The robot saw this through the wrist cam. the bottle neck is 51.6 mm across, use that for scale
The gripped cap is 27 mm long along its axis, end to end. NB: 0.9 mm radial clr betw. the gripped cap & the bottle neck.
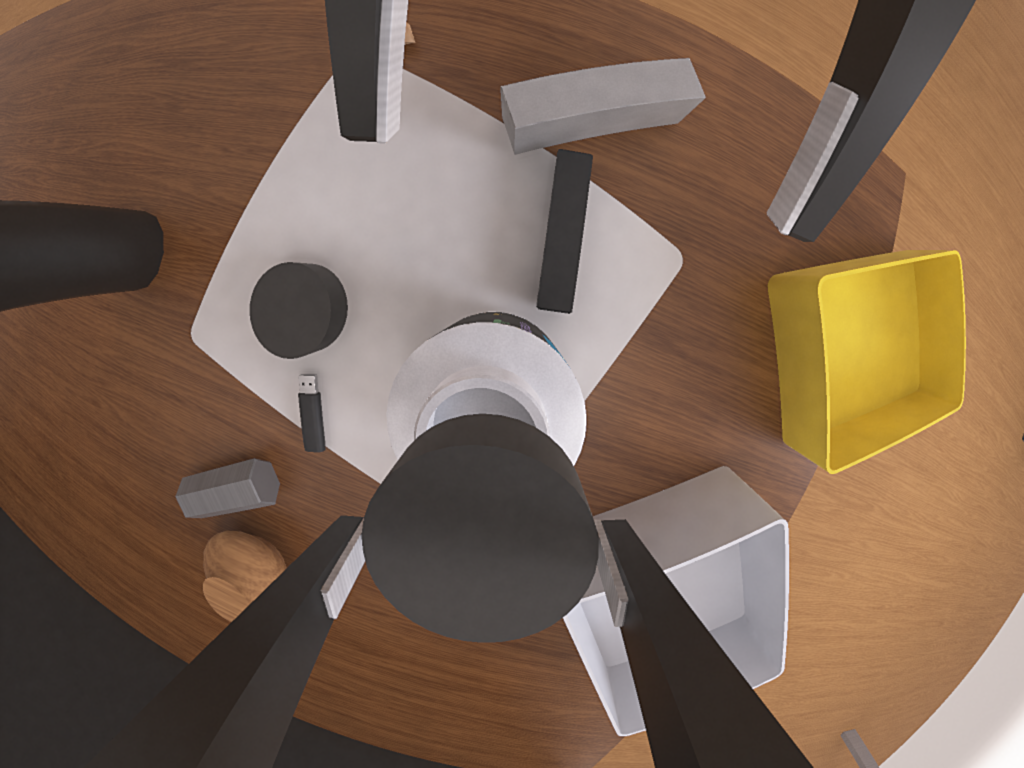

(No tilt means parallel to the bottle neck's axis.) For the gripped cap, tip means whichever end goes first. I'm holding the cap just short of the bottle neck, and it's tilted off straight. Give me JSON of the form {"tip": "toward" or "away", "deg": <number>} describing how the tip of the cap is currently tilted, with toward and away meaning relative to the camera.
{"tip": "away", "deg": 2}

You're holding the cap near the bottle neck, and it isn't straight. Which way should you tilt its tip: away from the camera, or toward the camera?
toward

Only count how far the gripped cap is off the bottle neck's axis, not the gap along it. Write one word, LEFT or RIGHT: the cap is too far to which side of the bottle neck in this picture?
RIGHT

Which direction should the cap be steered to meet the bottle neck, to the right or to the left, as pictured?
It should be steered to the left.

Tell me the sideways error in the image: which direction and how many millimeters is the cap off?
Right, 4.5 mm

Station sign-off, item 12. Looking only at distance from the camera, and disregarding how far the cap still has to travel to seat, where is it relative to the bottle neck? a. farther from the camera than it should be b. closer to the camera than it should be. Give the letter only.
a

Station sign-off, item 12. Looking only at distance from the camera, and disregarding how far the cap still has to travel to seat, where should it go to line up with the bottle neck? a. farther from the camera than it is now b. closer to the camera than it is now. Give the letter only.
b

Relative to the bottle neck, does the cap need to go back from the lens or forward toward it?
Forward toward the lens, 4.8 mm.
